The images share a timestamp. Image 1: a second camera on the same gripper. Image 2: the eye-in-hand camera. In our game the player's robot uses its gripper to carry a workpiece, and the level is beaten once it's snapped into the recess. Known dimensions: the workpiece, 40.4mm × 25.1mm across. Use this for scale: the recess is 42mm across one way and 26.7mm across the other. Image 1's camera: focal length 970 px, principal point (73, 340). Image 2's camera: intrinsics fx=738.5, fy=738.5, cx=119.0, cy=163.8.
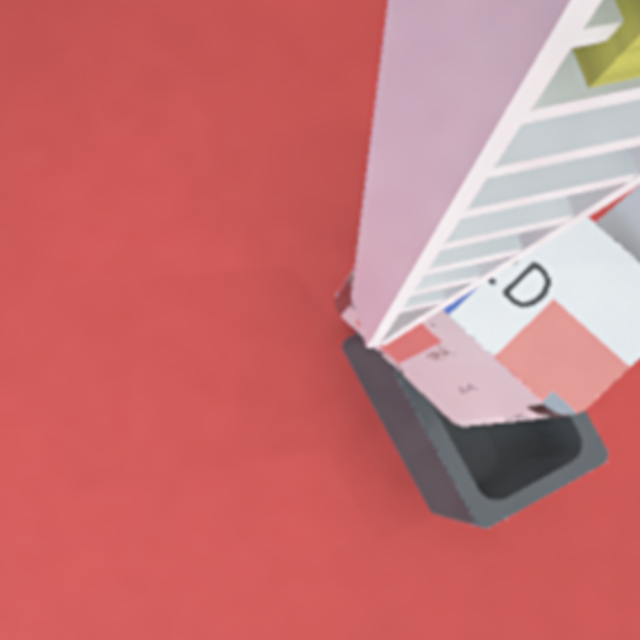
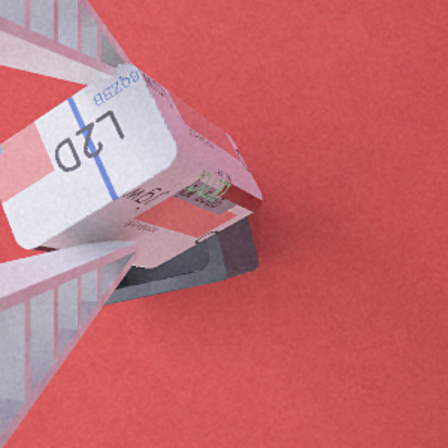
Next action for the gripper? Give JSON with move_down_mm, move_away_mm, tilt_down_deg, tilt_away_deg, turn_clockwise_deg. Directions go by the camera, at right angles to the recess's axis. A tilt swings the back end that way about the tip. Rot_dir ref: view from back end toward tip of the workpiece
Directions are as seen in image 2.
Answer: {"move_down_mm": 9.6, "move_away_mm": 20.2, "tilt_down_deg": 9, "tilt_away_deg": 7, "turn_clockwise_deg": 16}

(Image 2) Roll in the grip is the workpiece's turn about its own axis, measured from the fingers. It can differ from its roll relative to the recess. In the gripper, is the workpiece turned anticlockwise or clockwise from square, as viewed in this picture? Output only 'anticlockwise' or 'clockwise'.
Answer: anticlockwise

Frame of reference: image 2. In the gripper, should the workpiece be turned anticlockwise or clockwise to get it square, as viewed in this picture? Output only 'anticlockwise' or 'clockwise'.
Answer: clockwise
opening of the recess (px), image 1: (494, 397)
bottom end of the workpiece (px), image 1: (435, 325)
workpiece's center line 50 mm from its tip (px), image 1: (499, 288)
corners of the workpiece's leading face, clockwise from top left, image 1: (326, 301), (408, 222), (550, 351), (464, 433)
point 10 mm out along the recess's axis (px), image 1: (515, 397)
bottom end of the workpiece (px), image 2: (185, 201)
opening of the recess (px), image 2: (141, 238)
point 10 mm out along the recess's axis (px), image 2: (125, 241)
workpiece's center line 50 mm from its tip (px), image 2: (107, 169)
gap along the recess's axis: 8 mm
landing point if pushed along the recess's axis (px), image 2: (197, 200)
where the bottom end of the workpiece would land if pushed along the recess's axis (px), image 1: (421, 328)

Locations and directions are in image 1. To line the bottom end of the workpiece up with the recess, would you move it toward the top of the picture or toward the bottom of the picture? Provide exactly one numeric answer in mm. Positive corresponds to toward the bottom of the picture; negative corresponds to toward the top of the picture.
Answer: 17

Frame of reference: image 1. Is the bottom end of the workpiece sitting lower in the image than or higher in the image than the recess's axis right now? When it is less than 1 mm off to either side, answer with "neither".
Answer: higher
